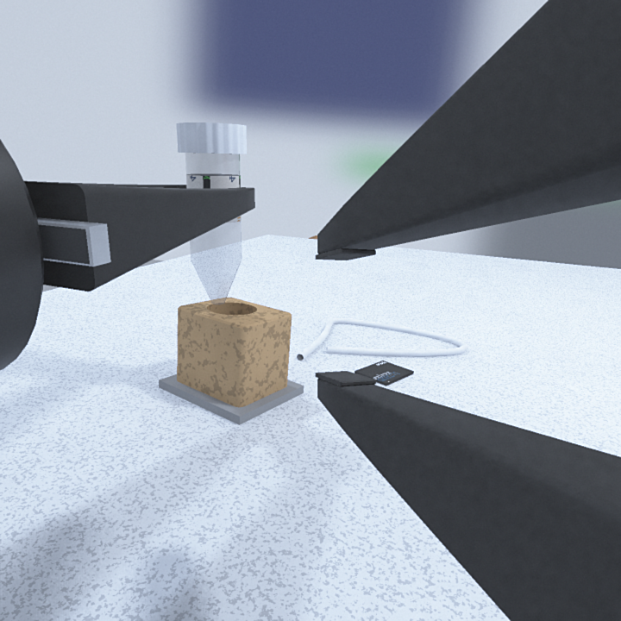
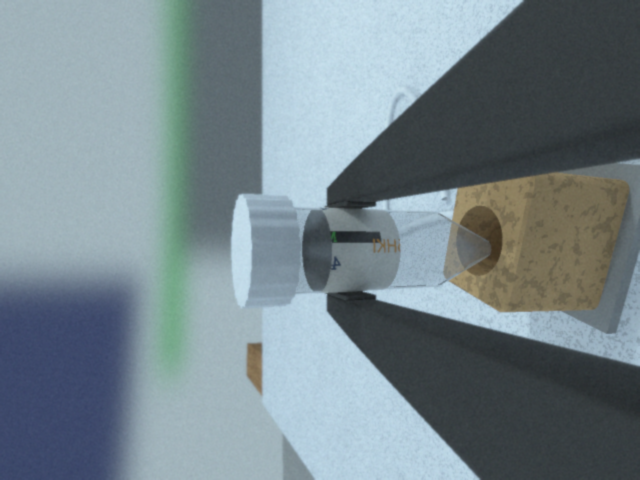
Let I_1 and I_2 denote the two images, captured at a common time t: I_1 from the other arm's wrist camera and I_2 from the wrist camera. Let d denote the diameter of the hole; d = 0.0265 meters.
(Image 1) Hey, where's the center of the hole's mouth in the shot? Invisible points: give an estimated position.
[232, 308]

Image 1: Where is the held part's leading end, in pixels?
[218, 303]

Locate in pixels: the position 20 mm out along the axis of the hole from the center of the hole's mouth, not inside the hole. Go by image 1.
[233, 271]

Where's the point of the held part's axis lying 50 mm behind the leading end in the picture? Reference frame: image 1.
[214, 204]

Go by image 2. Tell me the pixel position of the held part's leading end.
[484, 248]

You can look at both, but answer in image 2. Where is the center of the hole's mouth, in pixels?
[477, 240]

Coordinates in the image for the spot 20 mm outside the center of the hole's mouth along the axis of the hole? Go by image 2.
[431, 239]

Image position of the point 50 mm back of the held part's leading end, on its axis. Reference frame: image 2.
[356, 249]

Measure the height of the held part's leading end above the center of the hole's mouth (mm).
4.3 mm

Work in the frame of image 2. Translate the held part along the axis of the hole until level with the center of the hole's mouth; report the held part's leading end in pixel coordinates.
[494, 248]

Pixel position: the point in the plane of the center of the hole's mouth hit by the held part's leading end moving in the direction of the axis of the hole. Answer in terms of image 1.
[218, 311]

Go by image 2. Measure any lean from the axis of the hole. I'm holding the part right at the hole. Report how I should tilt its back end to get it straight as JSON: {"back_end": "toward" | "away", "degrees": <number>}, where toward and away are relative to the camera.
{"back_end": "away", "degrees": 5}

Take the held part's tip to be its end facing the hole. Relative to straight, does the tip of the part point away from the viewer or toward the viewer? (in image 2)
away

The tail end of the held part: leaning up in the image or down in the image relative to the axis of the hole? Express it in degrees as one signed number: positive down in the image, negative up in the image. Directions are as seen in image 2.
1

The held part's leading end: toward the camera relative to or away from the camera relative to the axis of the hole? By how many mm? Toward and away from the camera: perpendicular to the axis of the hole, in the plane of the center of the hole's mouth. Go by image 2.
Toward, 9.4 mm

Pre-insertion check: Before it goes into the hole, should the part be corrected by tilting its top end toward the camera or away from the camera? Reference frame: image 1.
Its top end should be tilted 3° away from the camera.
